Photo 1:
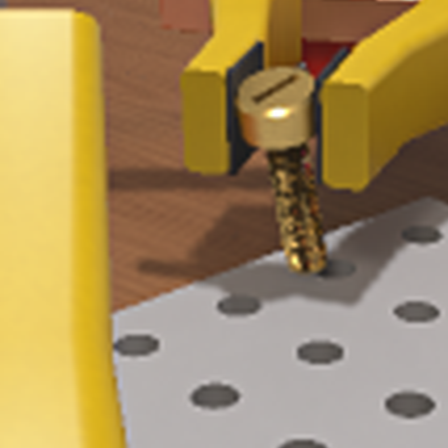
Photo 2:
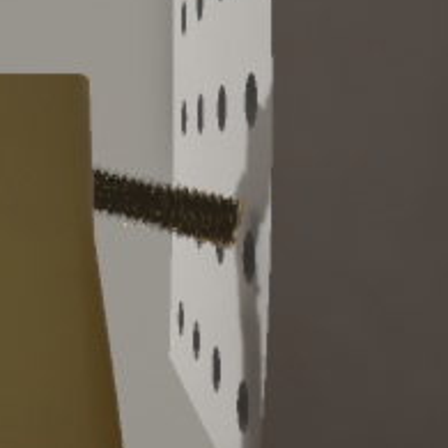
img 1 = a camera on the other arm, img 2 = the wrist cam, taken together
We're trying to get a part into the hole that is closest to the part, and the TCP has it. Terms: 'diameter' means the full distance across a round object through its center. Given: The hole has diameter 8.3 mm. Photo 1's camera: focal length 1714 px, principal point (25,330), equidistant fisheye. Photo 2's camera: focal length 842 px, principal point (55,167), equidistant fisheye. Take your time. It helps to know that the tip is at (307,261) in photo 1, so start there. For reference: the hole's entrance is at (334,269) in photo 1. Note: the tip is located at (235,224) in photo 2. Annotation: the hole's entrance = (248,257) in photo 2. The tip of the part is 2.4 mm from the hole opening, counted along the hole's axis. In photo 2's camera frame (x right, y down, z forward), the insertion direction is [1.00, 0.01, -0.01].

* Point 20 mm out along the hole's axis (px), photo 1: (333,171)
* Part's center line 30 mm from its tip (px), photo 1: (283,130)
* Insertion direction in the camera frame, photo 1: [0.09, 0.88, 0.47]
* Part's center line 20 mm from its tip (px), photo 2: (100,191)
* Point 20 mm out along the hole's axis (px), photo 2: (112,258)
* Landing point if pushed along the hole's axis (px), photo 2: (252,224)
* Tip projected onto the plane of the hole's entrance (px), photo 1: (307,273)
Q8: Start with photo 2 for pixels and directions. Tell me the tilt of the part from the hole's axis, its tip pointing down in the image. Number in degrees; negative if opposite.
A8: +14
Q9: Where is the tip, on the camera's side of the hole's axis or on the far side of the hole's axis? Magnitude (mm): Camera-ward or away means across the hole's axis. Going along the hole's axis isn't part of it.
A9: Camera's side, 2.4 mm
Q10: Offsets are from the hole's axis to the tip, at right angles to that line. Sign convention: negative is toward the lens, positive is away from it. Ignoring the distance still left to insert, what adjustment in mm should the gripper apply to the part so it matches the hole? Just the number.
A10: 2.4
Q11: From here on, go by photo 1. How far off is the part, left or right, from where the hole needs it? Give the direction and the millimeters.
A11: 5.0 mm left
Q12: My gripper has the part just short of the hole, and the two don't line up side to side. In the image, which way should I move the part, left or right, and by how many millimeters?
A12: Right, 5.0 mm
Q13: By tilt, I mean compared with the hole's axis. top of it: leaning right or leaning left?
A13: left
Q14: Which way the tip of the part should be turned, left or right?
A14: It should be turned to the left.
